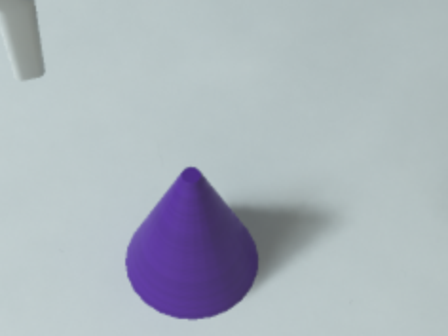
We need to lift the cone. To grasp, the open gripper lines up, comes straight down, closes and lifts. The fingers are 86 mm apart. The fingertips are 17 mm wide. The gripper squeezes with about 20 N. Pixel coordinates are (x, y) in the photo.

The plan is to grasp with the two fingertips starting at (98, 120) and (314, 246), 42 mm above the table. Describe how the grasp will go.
It's held firmly, and lifts cleanly.
